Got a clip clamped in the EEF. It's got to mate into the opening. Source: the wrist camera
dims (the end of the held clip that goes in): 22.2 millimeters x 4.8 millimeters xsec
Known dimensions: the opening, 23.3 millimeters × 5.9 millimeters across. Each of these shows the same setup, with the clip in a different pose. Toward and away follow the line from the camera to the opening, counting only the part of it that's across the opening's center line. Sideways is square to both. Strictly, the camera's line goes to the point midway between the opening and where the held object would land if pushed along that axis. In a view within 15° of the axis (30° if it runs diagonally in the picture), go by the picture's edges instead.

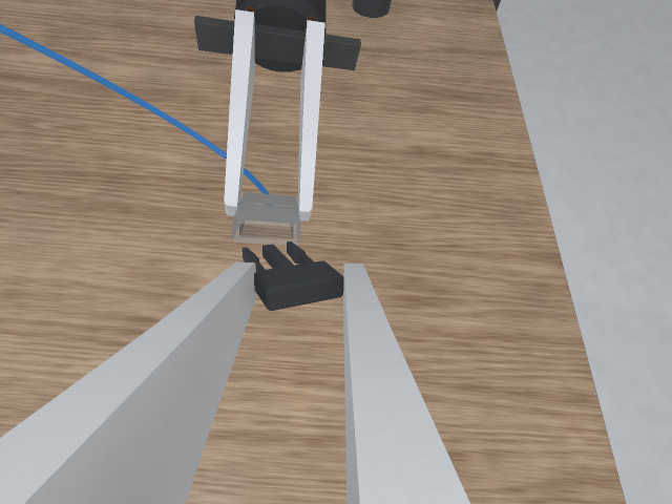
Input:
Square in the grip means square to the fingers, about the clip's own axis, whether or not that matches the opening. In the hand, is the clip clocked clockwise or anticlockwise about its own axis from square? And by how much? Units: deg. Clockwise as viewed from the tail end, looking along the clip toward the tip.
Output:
Clockwise, 1°
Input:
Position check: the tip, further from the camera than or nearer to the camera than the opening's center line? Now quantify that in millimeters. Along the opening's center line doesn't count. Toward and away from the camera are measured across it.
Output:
Further, 1.9 mm
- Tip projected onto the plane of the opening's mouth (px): [268, 236]
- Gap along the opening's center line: 19.6 mm

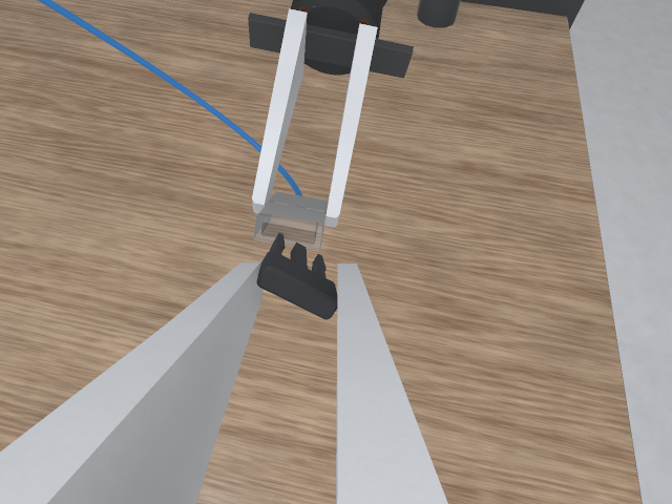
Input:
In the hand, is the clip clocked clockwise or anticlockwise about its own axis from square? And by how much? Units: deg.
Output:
Clockwise, 31°
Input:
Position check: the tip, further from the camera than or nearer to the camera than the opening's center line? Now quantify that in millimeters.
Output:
Further, 1.0 mm
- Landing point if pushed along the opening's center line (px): [300, 240]
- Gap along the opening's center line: 12.4 mm

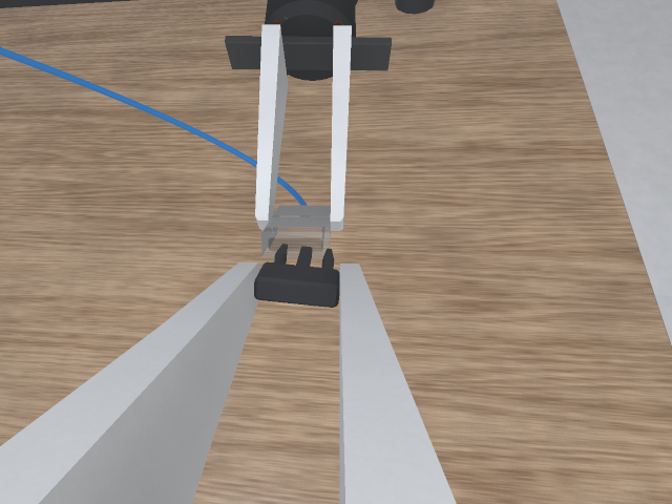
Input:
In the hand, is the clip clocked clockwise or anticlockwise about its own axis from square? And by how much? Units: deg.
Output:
Clockwise, 6°
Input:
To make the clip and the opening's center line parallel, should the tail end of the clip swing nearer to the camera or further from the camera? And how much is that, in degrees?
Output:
Further, 1°
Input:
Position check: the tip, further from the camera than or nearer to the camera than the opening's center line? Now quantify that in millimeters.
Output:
Nearer, 2.1 mm
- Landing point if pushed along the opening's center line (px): [308, 243]
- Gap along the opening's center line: 11.4 mm

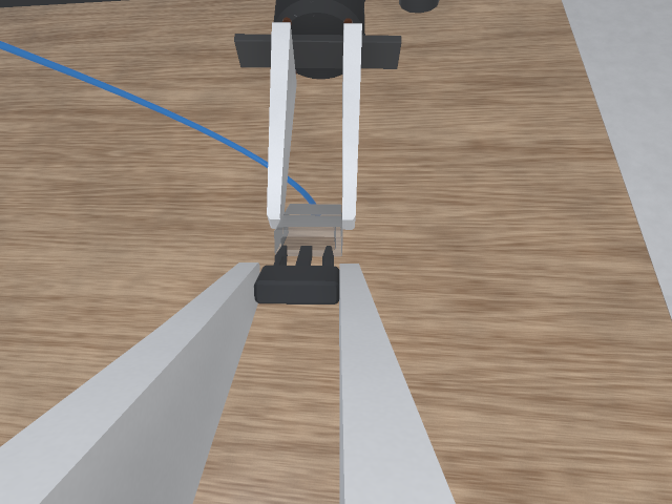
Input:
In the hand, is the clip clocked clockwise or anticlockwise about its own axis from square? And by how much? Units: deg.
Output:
0°
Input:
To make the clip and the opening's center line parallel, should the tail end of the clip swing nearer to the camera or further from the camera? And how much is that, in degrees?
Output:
0°
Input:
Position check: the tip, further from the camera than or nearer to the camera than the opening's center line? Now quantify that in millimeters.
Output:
0.0 mm
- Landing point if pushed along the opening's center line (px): [308, 243]
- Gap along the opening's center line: 10.6 mm

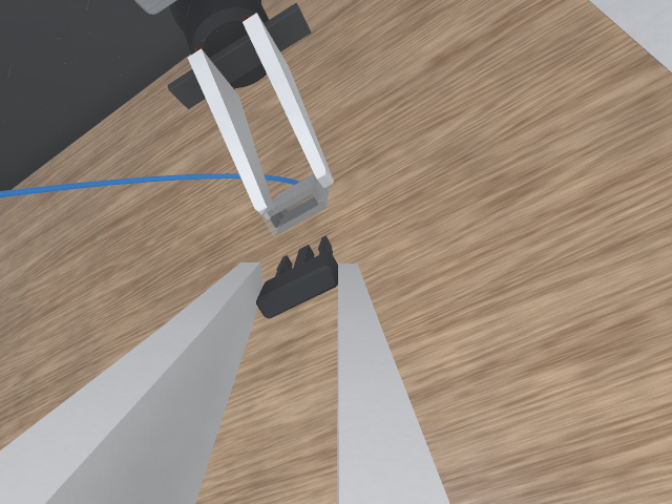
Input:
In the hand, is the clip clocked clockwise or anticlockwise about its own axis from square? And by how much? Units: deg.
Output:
Anticlockwise, 28°
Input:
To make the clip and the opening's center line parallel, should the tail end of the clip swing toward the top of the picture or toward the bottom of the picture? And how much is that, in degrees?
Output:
0°
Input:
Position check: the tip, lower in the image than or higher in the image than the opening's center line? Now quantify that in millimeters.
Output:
Lower, 10.0 mm
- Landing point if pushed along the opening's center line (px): [311, 232]
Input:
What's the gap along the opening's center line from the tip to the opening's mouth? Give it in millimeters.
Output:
Hard to tell from nearly end-on: about 16 to 36 mm. A look from the side would help.

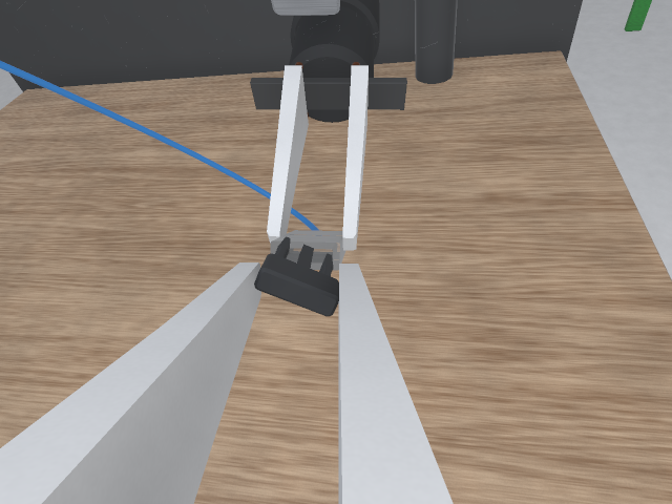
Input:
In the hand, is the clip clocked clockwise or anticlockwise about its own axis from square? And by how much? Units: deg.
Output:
Clockwise, 23°
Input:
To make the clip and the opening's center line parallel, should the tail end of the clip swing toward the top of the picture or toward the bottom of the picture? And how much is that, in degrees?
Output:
Up, 10°
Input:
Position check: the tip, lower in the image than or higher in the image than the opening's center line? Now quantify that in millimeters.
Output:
Higher, 2.6 mm
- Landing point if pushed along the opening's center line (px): [308, 249]
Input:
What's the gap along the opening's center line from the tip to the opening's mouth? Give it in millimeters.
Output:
Hard to tell from nearly end-on: about 0 to 12 mm. A look from the side would help.
